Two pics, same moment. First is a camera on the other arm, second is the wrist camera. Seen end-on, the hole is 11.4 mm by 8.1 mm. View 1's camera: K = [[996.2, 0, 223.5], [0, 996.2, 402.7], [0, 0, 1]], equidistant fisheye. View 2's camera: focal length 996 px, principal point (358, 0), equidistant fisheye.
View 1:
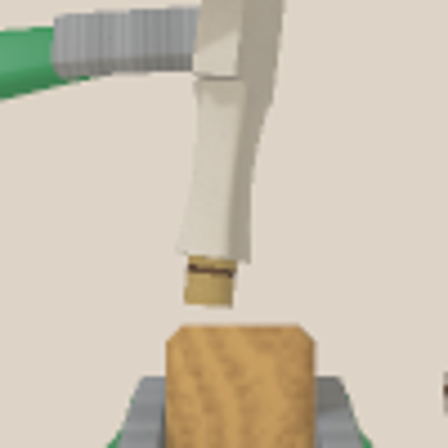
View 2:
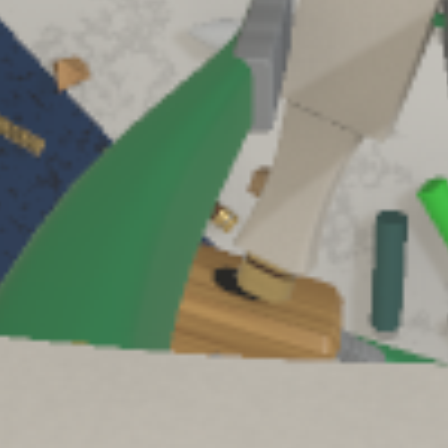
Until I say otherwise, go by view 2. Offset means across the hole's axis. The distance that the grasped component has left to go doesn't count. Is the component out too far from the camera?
No
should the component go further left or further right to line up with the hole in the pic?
further left
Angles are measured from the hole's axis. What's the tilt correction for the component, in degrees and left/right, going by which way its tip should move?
2° right
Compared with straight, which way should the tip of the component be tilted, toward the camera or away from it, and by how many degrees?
Away from the camera, 7°
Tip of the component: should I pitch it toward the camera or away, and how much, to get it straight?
Away, 7°
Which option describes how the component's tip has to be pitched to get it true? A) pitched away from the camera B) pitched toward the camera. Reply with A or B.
A
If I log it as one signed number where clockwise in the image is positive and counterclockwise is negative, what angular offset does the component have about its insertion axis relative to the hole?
17°
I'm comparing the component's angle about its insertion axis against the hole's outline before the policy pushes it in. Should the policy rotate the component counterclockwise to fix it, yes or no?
Yes.
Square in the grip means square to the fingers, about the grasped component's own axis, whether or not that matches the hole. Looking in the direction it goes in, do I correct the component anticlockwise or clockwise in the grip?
anticlockwise
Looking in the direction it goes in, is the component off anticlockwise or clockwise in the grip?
clockwise
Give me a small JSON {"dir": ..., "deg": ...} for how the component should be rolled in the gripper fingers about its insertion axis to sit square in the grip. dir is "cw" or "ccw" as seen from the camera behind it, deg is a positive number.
{"dir": "ccw", "deg": 16}
